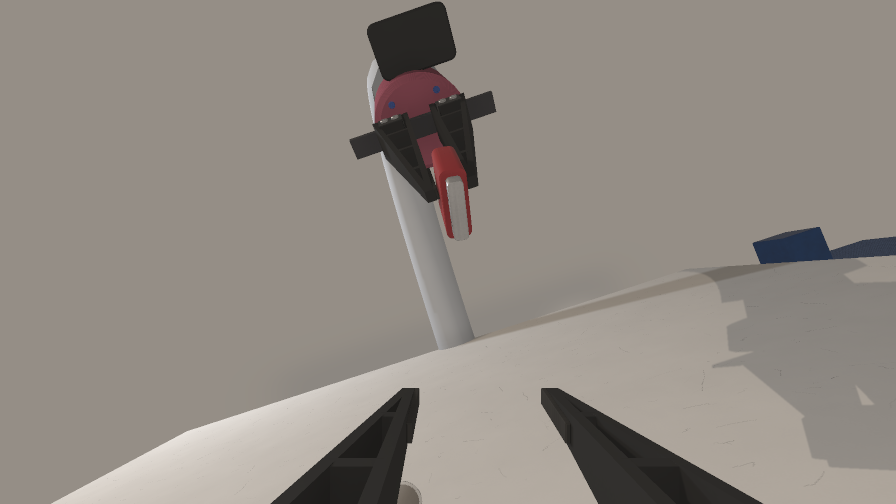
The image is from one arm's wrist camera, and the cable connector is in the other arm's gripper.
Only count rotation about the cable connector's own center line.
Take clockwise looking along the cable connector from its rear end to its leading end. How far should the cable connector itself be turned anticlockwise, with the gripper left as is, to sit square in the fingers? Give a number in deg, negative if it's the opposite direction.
-9

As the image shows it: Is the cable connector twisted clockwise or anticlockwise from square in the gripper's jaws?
clockwise

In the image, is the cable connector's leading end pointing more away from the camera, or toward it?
toward
